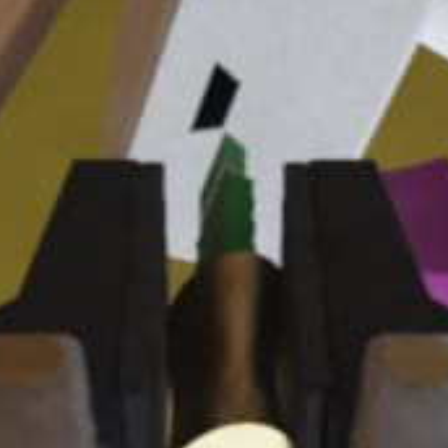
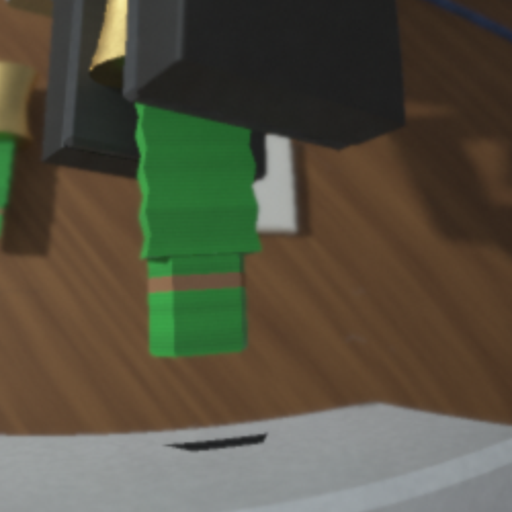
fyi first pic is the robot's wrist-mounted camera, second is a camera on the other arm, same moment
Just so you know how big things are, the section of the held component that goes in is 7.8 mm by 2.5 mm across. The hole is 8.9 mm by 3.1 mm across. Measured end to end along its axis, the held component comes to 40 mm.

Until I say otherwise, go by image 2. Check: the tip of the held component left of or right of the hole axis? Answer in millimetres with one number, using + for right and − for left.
-1
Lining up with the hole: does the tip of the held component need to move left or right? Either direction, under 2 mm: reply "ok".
ok
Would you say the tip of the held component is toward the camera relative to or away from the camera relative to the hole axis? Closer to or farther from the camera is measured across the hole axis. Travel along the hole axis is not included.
Toward
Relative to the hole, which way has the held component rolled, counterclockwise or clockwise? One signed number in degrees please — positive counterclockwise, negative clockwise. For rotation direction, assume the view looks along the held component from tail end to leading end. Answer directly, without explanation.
0
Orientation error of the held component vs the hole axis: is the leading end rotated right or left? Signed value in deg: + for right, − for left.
0
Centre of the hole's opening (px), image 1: (217, 101)
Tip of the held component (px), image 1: (224, 164)
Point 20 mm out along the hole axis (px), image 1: (216, 230)
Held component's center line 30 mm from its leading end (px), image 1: (224, 394)
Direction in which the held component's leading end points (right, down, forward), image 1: [0.00, -0.68, 0.73]
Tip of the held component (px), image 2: (204, 353)
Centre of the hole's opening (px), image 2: (222, 443)
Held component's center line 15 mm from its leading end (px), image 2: (195, 158)
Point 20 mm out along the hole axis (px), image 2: (214, 193)
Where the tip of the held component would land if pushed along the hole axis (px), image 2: (204, 449)
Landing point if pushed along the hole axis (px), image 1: (224, 119)
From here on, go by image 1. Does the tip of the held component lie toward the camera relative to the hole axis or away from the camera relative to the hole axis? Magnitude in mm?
Away, 2 mm
